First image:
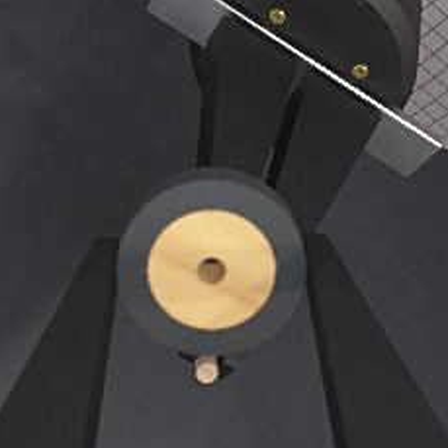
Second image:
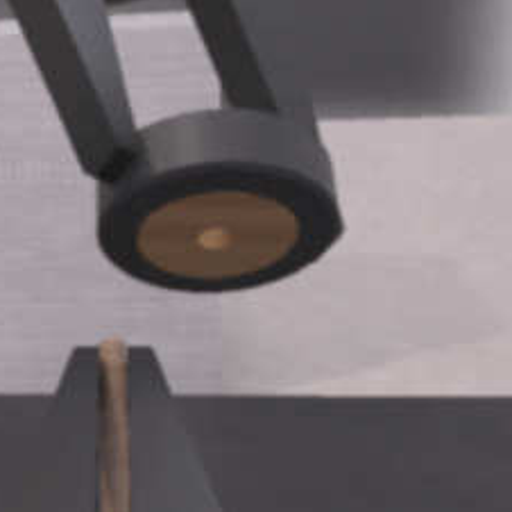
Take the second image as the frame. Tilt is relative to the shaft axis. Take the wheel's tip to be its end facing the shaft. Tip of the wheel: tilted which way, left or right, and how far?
1.7° to the left

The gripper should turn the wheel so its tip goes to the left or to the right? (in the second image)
So the tip goes to the right.

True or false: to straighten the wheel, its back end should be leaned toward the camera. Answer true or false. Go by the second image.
true

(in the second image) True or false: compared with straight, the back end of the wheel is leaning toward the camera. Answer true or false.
false

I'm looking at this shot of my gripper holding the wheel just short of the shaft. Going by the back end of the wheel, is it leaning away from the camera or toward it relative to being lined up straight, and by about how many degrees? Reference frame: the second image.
Away from the camera, 3.3°

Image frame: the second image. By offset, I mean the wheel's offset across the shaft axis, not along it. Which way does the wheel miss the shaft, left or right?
right

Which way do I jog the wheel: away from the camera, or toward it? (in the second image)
away

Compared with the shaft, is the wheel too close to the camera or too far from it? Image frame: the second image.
Too close

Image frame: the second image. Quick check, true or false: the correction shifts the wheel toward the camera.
False
